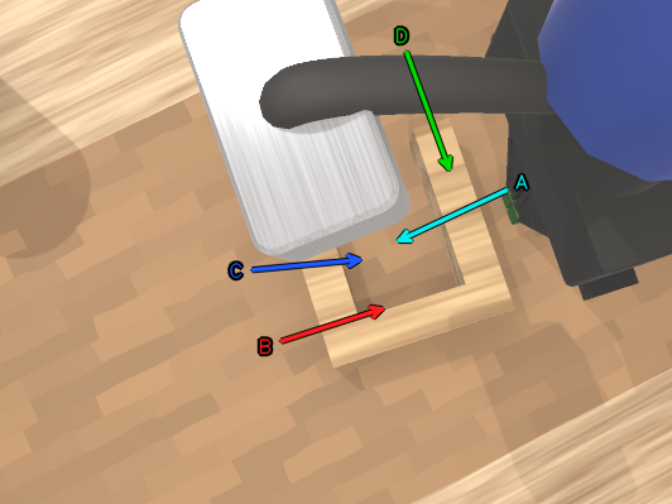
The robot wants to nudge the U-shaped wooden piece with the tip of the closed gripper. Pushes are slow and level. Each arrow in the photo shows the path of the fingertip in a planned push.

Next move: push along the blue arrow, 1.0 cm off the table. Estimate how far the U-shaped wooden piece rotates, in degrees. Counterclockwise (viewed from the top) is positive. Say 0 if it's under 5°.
0
